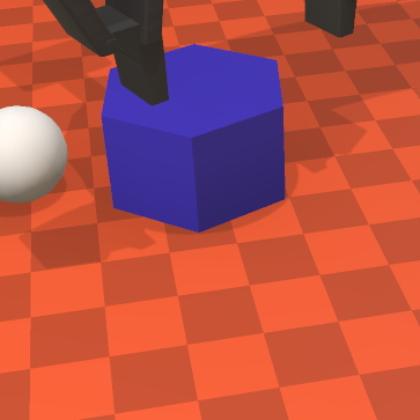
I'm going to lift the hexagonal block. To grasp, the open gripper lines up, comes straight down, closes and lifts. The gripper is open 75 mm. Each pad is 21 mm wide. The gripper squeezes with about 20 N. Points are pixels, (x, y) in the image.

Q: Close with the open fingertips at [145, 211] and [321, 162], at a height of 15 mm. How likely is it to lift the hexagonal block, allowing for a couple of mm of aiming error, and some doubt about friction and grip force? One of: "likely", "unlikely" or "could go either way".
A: could go either way
